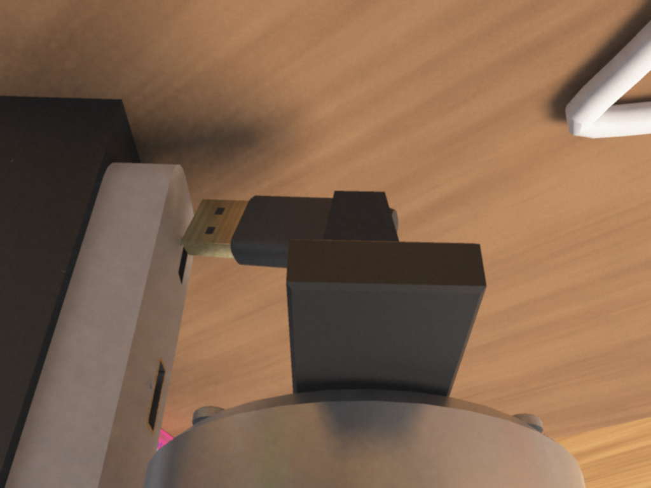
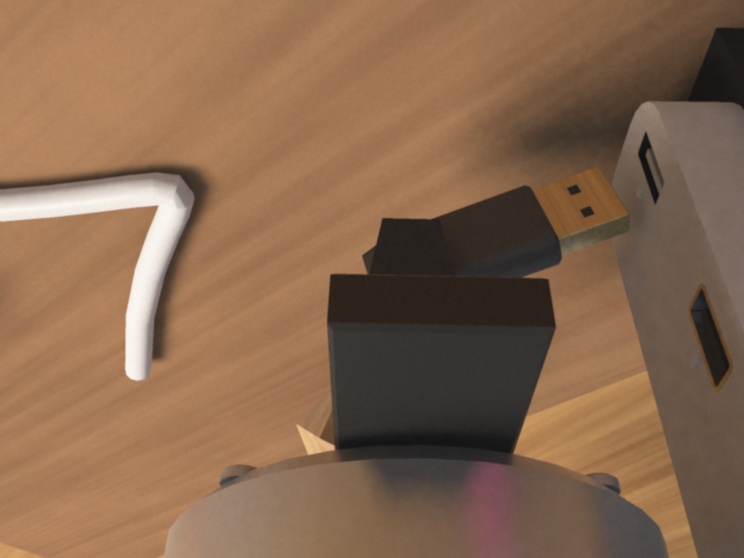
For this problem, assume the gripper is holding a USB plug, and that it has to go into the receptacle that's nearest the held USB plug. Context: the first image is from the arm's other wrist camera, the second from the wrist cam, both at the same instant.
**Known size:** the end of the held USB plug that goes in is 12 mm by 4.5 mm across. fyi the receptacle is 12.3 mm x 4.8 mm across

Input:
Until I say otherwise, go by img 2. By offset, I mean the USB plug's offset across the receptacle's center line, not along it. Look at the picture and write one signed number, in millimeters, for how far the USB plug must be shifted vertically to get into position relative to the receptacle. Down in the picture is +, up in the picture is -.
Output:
-4.9 mm
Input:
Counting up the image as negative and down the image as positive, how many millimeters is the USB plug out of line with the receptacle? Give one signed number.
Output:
+4.9 mm
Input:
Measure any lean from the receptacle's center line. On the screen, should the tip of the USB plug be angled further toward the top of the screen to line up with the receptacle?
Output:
No
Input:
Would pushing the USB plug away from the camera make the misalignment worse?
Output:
Yes
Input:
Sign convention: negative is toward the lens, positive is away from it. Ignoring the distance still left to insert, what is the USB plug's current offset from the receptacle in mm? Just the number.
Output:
6.7
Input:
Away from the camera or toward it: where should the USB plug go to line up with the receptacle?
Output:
Toward it
